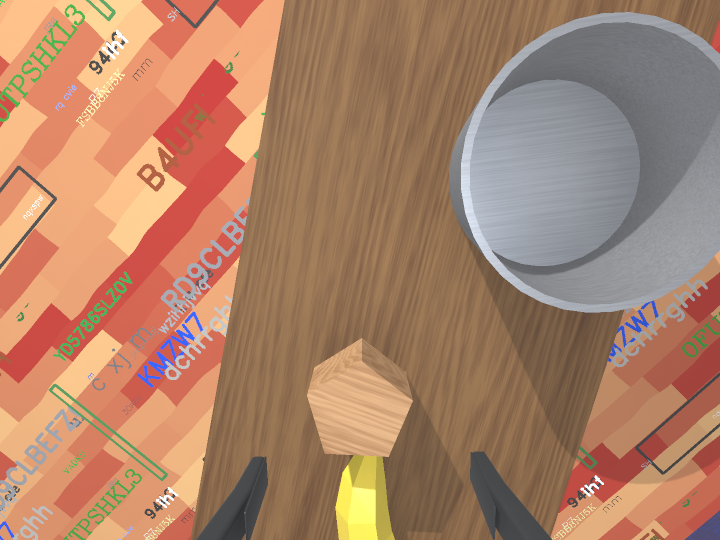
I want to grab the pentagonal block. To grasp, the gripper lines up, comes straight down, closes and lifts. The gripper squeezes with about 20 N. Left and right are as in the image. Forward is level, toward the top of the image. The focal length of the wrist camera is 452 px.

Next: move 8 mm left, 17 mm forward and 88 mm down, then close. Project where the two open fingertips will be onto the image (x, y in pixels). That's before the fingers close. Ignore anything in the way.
[284, 345] and [419, 342]

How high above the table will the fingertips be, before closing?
8 mm

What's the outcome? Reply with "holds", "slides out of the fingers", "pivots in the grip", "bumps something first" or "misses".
slides out of the fingers
